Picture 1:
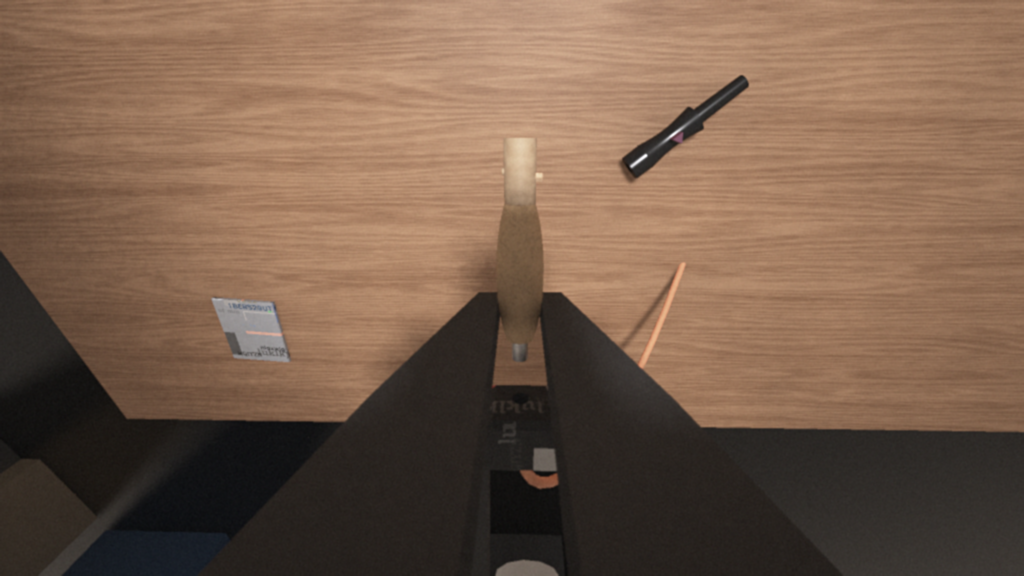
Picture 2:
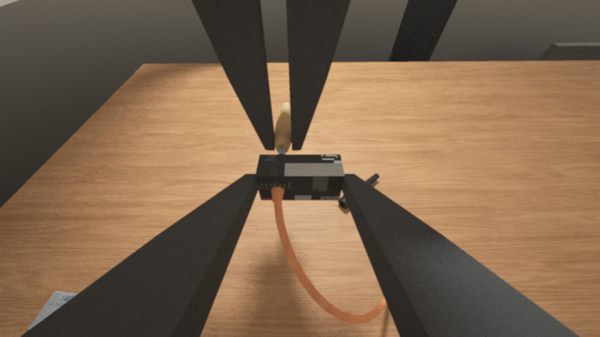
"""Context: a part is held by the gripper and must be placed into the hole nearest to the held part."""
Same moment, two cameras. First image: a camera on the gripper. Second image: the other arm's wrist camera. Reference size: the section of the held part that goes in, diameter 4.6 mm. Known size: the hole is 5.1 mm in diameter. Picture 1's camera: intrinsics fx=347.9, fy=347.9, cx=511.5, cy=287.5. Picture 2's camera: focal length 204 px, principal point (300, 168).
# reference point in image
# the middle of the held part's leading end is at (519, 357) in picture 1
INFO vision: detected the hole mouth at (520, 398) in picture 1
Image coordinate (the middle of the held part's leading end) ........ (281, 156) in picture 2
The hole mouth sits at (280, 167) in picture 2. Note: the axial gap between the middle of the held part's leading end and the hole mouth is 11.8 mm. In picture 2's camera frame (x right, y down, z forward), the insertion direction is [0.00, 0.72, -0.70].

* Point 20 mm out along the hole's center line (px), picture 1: (520, 337)
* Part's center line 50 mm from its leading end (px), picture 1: (520, 173)
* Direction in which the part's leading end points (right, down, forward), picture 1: [0.01, 0.93, 0.37]
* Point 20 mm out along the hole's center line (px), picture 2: (282, 143)
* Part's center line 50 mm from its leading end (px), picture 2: (285, 111)
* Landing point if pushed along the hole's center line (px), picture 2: (280, 170)
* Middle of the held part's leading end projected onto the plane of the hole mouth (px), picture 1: (519, 391)

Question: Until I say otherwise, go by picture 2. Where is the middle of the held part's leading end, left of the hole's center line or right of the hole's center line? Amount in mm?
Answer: Right, 0.2 mm

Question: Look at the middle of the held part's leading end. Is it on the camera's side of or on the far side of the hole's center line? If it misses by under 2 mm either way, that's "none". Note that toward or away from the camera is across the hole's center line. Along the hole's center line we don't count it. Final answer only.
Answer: Far side

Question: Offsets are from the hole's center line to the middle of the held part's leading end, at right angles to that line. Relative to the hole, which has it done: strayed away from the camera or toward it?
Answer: away
